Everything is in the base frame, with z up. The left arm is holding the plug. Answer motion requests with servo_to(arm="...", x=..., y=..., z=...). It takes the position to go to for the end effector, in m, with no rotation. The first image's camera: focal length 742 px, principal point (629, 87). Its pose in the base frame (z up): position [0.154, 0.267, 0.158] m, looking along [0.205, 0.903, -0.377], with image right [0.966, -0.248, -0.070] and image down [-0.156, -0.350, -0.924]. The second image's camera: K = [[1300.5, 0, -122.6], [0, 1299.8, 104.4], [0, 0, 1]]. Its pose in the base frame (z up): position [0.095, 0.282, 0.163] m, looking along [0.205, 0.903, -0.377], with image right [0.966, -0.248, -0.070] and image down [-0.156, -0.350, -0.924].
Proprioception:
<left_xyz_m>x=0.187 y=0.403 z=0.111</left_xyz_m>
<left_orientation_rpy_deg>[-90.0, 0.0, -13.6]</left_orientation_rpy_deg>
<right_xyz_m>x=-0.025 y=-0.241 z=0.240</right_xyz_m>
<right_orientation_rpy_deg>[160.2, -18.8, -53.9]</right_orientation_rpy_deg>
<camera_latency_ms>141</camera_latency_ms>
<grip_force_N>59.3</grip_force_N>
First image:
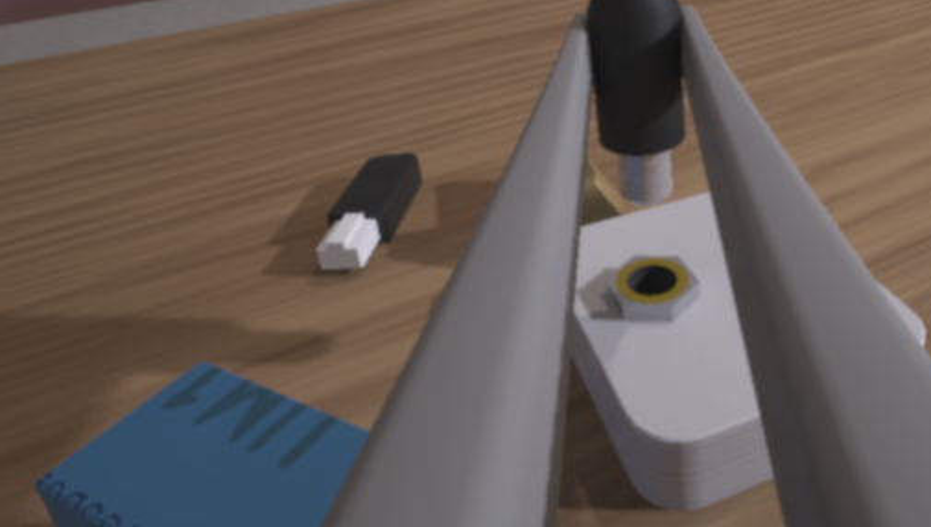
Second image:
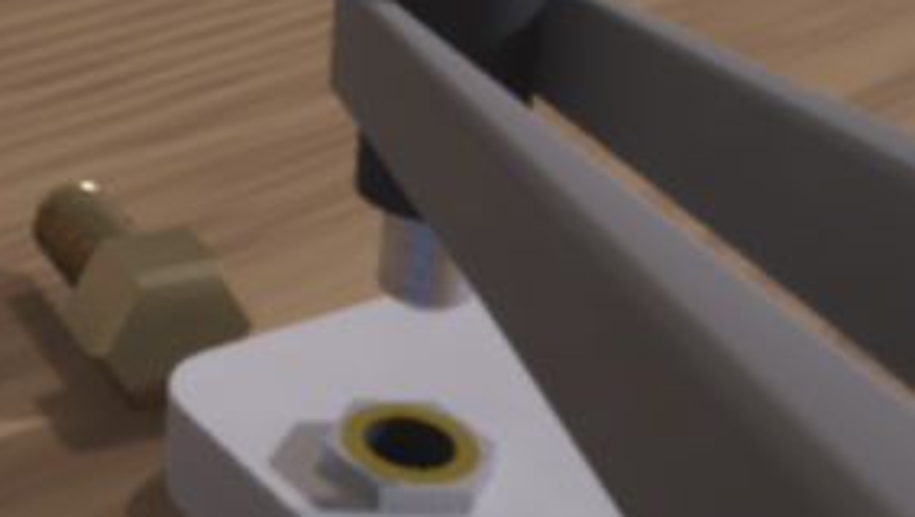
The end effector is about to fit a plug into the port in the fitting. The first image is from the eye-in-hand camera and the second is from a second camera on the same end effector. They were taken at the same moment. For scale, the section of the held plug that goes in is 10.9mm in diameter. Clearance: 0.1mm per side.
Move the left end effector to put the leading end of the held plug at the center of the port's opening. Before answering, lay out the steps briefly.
Now at x=0.187 y=0.403 z=0.111
Move by x=0.000 y=0.000 z=-0.021
x: 0.187 + 0.000 = 0.187
y: 0.403 + 0.000 = 0.403
z: 0.111 - 0.021 = 0.090
=> servo_to(arm="left", x=0.187, y=0.403, z=0.090)
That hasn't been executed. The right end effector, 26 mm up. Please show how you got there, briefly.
Now at x=-0.025 y=-0.241 z=0.240
Move by x=0.000 y=0.000 z=0.026
x: -0.025 + 0.000 = -0.025
y: -0.241 + 0.000 = -0.241
z: 0.240 + 0.026 = 0.266
=> servo_to(arm="right", x=-0.025, y=-0.241, z=0.266)
